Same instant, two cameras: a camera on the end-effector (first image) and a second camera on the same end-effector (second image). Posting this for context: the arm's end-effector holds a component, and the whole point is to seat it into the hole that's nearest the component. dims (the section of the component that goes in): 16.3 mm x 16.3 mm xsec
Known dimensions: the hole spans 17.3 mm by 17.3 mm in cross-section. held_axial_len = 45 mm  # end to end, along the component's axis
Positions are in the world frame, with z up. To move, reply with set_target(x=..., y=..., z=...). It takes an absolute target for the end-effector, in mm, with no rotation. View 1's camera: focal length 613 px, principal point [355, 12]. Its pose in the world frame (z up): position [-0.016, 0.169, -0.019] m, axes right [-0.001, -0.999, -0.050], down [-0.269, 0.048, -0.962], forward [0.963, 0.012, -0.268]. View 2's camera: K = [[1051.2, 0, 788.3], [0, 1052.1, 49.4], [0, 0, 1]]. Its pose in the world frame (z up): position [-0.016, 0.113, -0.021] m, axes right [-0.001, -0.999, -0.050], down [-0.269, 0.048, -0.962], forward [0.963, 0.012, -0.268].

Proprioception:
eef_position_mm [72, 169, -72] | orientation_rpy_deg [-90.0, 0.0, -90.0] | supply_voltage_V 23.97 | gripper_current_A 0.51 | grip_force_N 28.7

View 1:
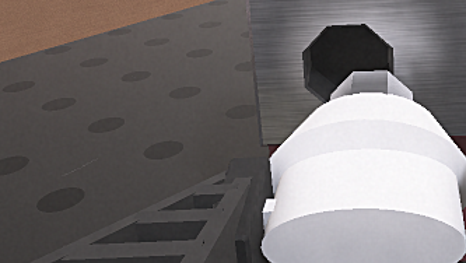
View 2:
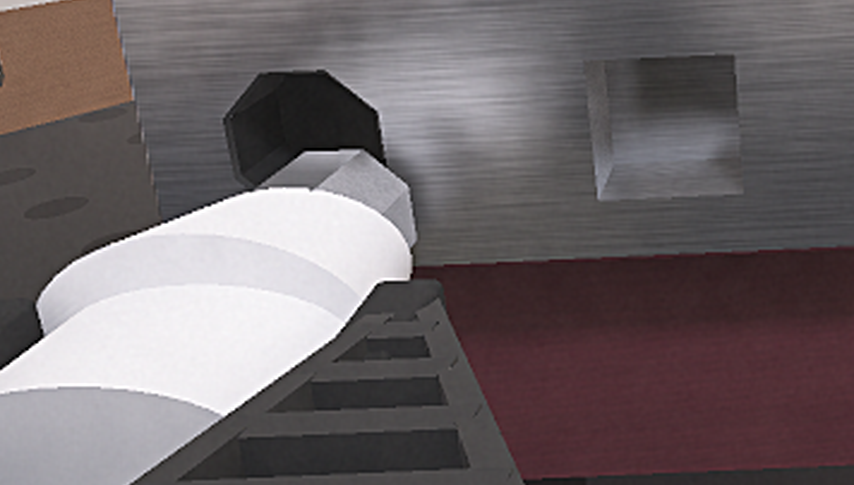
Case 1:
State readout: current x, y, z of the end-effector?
[72, 169, -72]
